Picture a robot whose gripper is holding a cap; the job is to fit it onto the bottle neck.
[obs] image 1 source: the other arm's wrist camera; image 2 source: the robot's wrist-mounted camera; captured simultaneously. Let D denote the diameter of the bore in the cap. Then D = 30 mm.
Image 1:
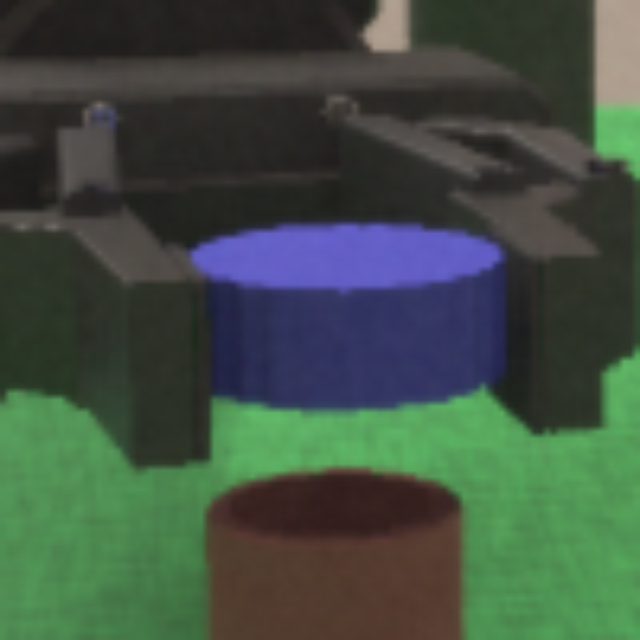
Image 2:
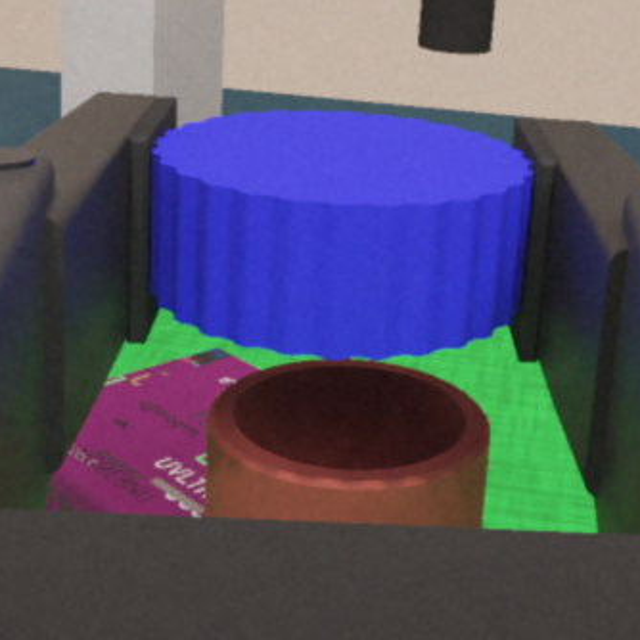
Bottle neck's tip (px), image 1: (335, 503)
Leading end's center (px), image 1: (347, 371)
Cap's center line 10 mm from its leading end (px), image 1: (346, 286)
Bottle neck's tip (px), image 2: (350, 413)
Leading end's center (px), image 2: (337, 286)
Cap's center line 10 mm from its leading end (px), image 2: (342, 188)
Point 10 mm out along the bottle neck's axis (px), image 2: (356, 323)
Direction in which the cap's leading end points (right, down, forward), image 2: [-0.07, 0.96, 0.26]
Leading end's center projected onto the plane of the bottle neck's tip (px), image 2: (329, 423)
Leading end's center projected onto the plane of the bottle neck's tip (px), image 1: (348, 495)
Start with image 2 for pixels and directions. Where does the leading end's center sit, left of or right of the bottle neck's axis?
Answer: Left
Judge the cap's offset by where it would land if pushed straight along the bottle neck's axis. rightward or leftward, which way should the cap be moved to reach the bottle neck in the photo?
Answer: rightward
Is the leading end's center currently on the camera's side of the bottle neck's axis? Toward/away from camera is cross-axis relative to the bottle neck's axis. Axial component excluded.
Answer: Yes
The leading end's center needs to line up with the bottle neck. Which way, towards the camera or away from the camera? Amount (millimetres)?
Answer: Away, 2 mm
